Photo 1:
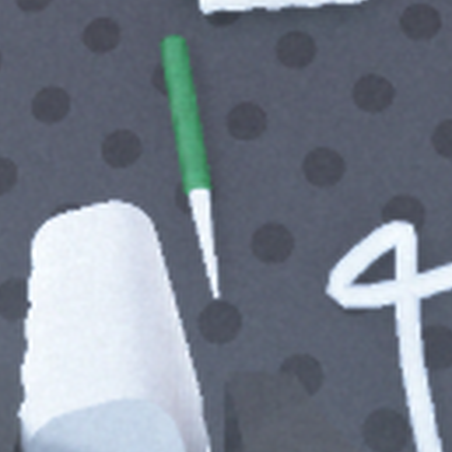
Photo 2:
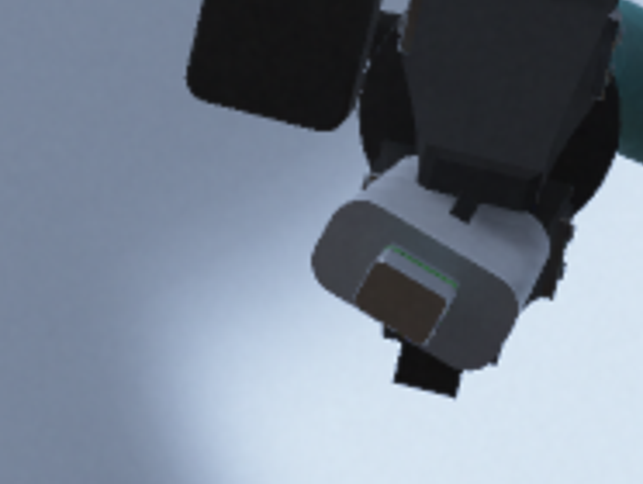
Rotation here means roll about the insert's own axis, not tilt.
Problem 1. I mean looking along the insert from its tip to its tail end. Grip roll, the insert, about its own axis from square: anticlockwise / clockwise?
clockwise
